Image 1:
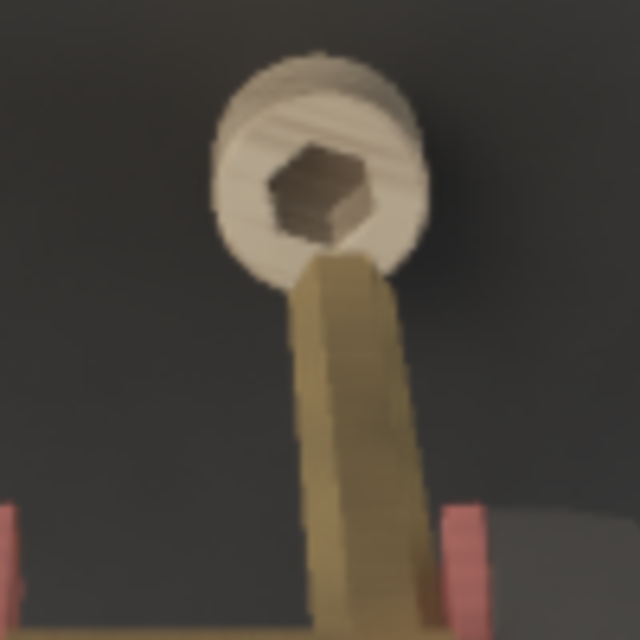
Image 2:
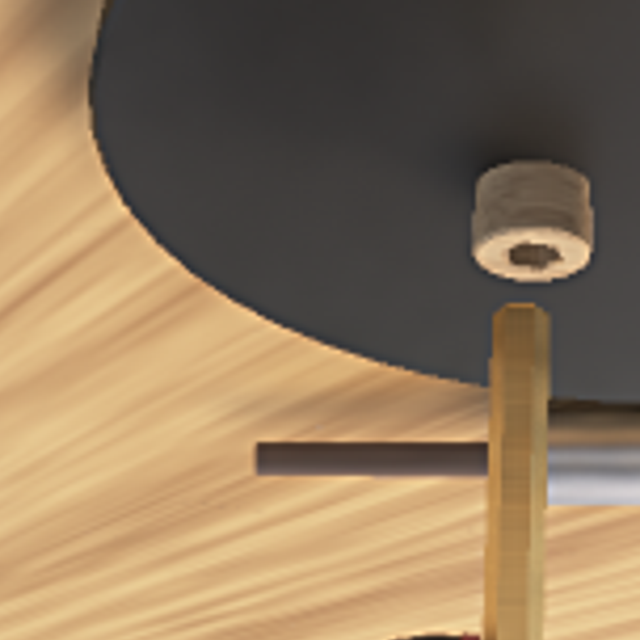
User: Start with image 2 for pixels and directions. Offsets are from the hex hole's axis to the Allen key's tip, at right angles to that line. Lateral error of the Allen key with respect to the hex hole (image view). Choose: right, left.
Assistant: Left

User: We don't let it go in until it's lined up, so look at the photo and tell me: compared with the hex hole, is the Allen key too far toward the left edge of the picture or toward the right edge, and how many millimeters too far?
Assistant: Toward the left edge, 1 mm

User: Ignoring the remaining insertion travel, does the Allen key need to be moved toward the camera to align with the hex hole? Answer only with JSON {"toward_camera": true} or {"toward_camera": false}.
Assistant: {"toward_camera": false}

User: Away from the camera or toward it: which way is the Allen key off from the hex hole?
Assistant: toward

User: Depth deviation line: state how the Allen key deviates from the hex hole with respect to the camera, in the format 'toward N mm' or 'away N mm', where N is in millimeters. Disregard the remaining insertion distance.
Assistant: toward 2 mm

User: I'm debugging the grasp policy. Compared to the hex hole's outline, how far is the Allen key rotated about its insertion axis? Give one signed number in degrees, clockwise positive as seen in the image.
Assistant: -18°

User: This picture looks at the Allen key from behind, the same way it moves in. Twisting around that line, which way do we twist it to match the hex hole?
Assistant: Clockwise.
